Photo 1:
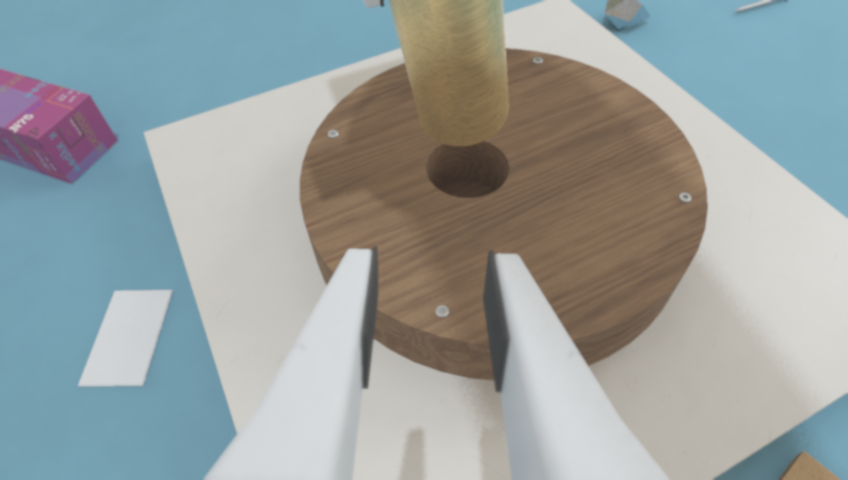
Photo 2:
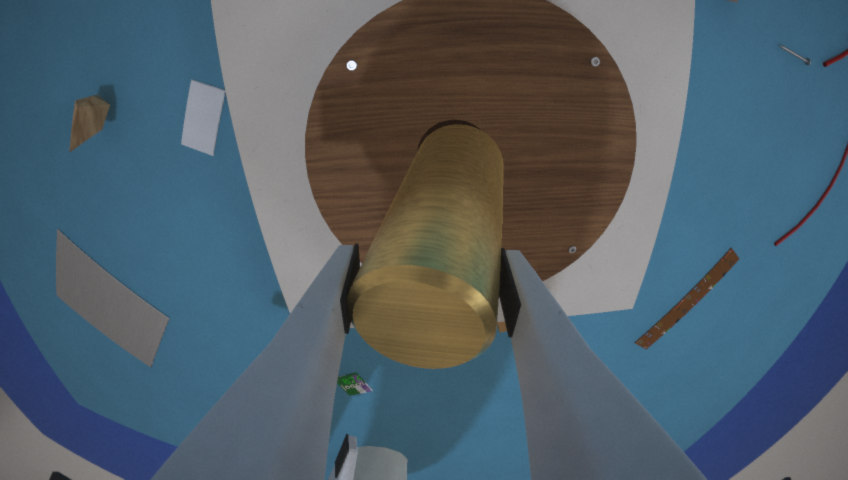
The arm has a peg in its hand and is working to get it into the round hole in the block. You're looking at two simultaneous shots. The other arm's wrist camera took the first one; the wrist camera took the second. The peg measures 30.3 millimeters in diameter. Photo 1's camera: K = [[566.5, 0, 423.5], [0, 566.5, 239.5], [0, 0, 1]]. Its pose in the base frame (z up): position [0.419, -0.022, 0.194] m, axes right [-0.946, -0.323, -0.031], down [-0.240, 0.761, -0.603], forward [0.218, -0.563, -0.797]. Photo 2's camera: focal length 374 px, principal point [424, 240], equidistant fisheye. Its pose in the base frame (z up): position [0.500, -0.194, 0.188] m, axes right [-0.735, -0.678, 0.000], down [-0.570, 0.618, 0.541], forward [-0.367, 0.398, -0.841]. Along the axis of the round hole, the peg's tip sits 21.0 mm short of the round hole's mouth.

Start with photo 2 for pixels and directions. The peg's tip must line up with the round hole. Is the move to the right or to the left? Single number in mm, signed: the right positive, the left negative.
-1.6
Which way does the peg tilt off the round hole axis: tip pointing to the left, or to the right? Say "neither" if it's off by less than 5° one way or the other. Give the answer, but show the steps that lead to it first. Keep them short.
Tip at [460, 163]
50 mm back along its center line: [437, 252]
If it were straight, that would be at [478, 240]
The difference has a component of 42.5 px to the left
At about 4.21 px/mm, that's 42.5 / 4.21 = 10.1 mm
Its rear end leans asin(10.1 / 50) = 12° that way, so its tip points to the right
Final answer: Right
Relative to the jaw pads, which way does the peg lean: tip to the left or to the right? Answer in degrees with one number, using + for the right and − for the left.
+11
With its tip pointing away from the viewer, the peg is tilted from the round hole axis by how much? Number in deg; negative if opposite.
-2
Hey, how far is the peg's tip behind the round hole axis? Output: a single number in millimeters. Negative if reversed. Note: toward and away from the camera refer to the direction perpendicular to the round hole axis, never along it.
-4.5
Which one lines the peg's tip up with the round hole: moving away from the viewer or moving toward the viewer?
Away
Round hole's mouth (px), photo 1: [467, 166]
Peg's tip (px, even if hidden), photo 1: [464, 114]
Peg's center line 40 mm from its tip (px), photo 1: [449, 19]
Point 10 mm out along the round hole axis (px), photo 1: [468, 146]
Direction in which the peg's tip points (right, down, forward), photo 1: [0.17, 0.47, 0.87]
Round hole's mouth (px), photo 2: [454, 155]
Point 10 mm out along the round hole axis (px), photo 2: [456, 164]
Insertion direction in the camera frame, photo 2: [0.00, -0.54, 0.84]
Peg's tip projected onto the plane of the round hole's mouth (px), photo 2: [455, 144]
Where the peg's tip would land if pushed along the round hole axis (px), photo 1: [462, 158]
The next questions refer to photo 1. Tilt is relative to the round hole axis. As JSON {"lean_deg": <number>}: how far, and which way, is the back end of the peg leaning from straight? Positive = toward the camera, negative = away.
{"lean_deg": 9}
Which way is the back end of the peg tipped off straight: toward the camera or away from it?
The back end is tipped toward the camera.
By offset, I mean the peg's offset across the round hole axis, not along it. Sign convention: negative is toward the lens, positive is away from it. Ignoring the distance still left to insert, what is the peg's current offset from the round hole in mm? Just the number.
4.5
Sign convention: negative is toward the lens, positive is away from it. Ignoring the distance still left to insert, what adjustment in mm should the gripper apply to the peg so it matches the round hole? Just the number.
-4.5
